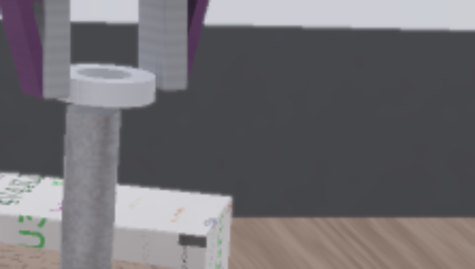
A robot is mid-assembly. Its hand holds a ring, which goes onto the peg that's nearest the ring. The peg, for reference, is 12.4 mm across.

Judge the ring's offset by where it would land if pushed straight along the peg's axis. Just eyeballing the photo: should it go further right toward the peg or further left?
It should go further left.

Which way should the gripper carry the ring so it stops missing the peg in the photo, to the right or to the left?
It should carry it to the left.
